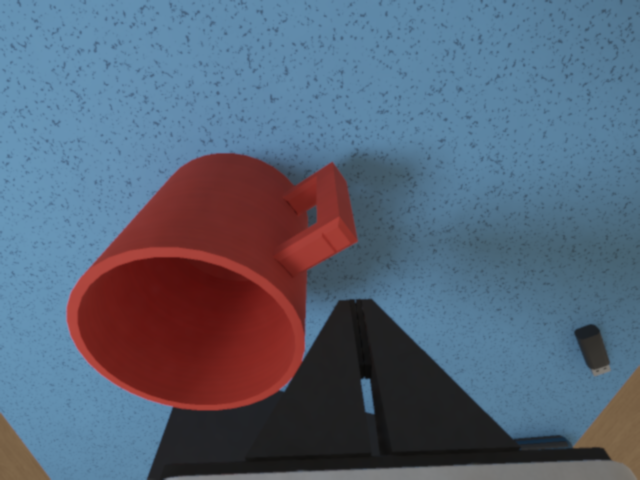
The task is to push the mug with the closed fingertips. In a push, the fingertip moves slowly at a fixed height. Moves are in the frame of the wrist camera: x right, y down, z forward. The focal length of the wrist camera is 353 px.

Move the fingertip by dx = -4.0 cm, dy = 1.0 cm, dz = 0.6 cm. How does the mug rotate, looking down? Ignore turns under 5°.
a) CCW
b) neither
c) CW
c

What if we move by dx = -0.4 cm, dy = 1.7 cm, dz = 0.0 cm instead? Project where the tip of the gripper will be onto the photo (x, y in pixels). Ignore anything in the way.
[344, 350]

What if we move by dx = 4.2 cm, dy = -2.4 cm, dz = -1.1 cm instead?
[481, 239]

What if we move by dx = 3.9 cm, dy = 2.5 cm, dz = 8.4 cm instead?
[404, 321]

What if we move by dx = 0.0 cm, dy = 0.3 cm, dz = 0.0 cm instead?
[354, 312]
